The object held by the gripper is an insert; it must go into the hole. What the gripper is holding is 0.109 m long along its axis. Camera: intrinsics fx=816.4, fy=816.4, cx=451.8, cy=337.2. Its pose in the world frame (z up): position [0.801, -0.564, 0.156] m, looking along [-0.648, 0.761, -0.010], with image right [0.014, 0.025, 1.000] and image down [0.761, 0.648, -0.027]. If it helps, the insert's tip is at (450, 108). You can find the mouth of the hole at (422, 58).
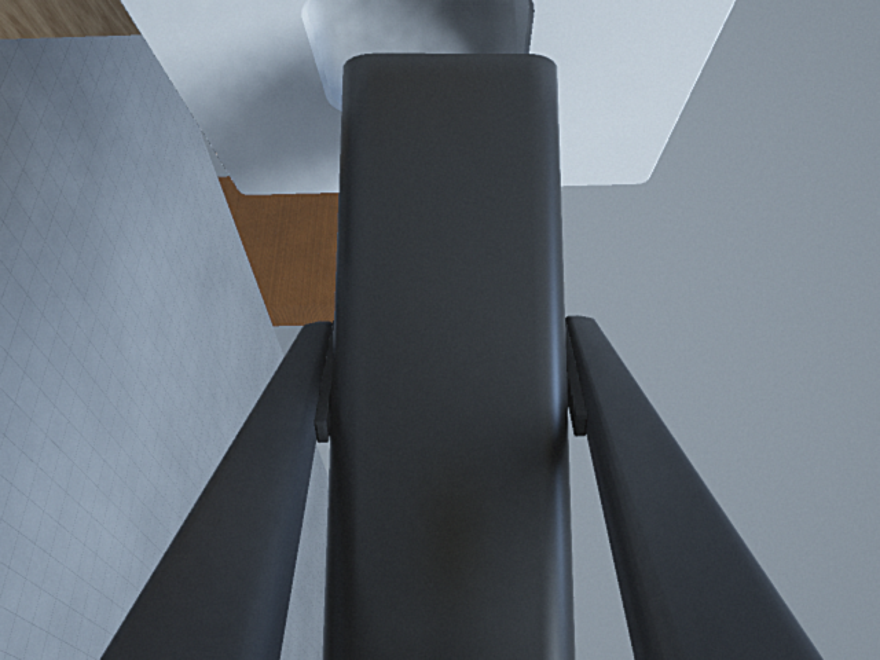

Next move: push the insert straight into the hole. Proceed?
No. Tilt the insert's back end 2.0° closer to the camera, pivoting on its tip. Move the insert 0.56 cm left. Then guide it straight in.

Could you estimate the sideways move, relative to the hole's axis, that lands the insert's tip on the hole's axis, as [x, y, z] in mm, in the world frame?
[-0.3, 0.6, -5.6]

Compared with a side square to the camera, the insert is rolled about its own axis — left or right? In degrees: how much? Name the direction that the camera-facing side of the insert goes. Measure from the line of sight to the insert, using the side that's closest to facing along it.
0.3° left

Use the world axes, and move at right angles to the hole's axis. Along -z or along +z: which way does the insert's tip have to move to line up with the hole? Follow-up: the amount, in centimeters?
0.56 cm -z

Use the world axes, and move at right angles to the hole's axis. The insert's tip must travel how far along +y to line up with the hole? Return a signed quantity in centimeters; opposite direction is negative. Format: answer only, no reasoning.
+0.06

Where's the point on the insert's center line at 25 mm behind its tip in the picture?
(450, 225)

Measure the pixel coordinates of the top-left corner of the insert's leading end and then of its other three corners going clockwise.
(338, 53), (561, 53), (539, 152), (362, 152)

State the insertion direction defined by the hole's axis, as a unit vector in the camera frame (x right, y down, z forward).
[-0.02, -0.97, 0.26]

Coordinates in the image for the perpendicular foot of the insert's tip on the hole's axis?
(422, 111)

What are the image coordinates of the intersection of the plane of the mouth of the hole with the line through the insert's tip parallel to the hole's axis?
(449, 55)
